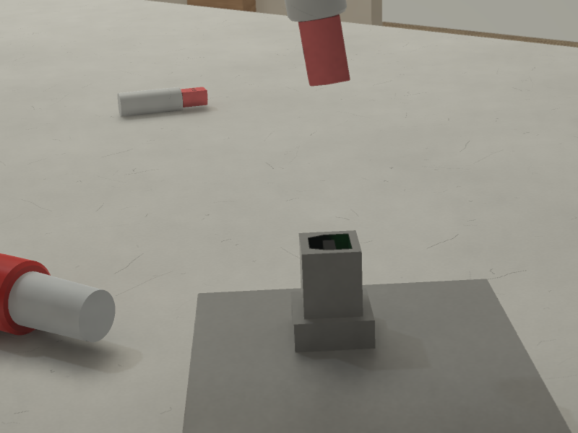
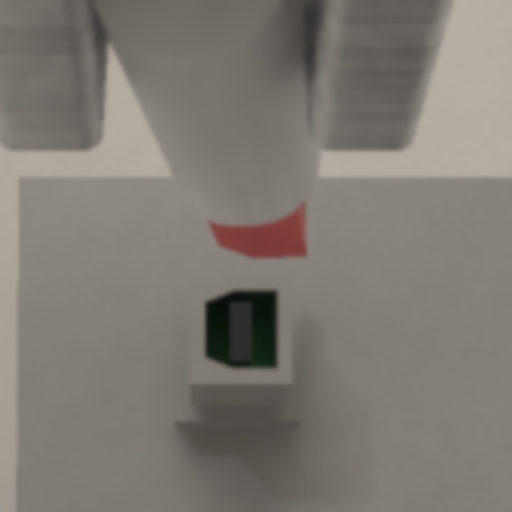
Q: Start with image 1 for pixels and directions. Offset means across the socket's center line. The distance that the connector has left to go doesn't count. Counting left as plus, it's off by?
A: -0.7 mm

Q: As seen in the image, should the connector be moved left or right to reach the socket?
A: Left

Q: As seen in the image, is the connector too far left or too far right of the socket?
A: Too far right

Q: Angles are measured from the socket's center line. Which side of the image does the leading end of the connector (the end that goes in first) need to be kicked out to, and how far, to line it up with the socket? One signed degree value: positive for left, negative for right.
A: 8°

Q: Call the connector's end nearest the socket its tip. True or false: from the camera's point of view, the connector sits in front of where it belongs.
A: False

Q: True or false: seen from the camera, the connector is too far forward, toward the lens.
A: False
